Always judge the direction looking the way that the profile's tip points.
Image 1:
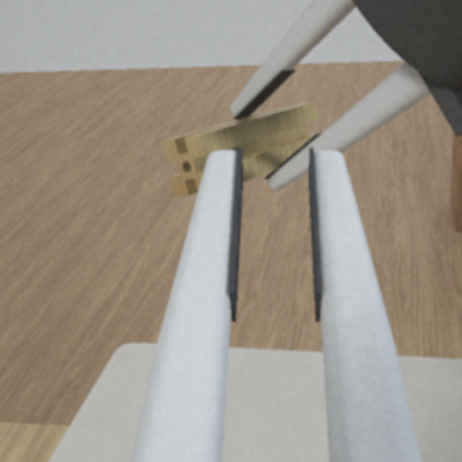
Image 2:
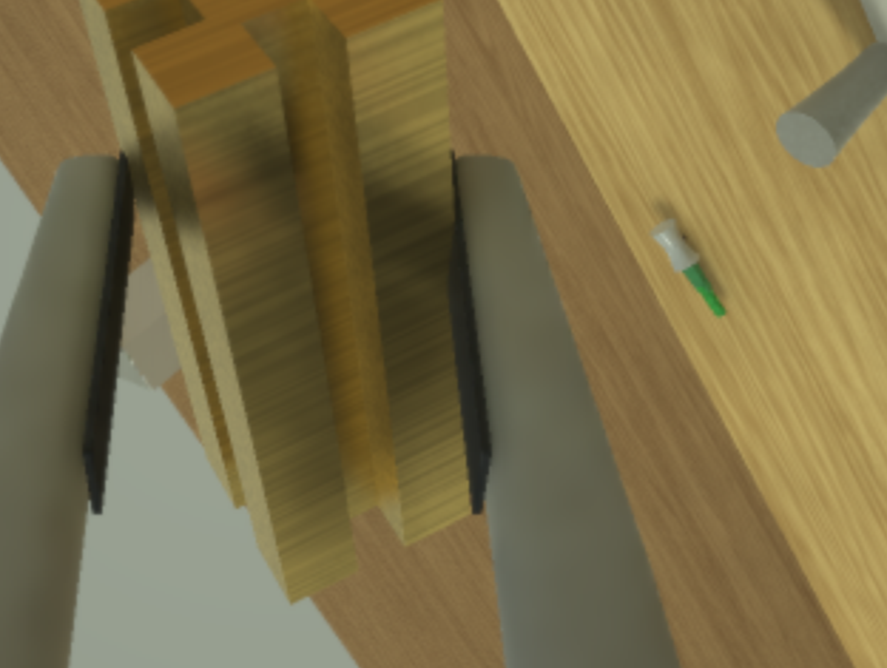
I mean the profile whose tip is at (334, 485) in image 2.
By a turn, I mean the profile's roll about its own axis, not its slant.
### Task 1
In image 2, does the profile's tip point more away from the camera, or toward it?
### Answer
away

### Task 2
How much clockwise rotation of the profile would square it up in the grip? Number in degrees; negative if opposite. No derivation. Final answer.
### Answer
26

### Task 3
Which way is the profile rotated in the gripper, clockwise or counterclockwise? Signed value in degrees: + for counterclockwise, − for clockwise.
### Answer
26
